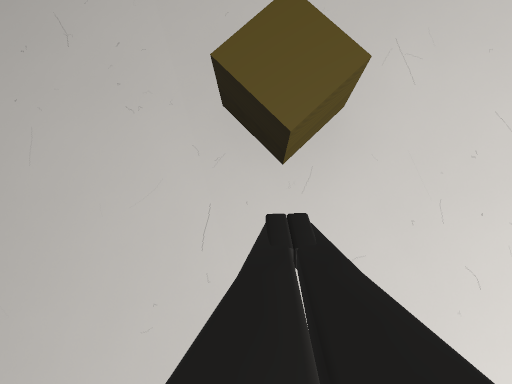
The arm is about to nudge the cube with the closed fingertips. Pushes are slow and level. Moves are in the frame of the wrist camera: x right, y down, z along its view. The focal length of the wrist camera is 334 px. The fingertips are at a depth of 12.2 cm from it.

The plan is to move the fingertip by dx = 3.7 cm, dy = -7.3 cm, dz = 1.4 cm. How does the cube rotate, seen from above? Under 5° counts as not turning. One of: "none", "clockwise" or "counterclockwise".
counterclockwise

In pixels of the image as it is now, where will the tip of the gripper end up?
[375, 40]

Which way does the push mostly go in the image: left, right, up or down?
up

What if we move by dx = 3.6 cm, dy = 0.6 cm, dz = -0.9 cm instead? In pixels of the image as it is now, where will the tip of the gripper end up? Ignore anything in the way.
[396, 242]

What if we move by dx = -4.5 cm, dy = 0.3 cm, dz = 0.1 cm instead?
[164, 230]
